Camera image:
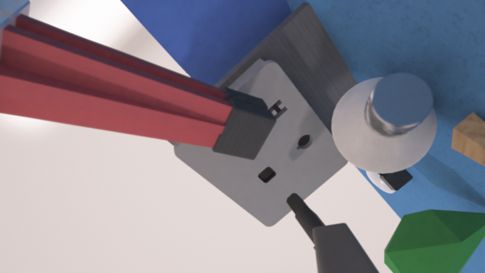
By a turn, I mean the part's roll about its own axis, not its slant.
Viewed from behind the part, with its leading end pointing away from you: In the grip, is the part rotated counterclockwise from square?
Yes
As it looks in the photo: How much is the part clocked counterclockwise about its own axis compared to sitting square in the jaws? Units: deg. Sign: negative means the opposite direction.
29.4
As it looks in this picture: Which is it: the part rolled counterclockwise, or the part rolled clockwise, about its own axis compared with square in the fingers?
Counterclockwise
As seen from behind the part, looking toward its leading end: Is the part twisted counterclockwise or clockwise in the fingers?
Counterclockwise
